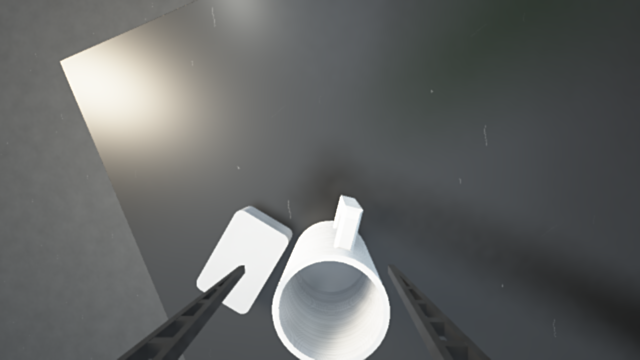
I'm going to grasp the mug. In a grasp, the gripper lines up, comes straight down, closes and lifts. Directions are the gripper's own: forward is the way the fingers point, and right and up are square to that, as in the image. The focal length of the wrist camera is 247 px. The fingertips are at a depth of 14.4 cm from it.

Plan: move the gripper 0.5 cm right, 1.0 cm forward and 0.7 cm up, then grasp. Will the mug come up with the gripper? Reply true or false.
false

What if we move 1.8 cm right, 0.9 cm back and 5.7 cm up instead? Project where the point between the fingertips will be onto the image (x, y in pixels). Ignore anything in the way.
[345, 170]

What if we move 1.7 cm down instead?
[316, 297]
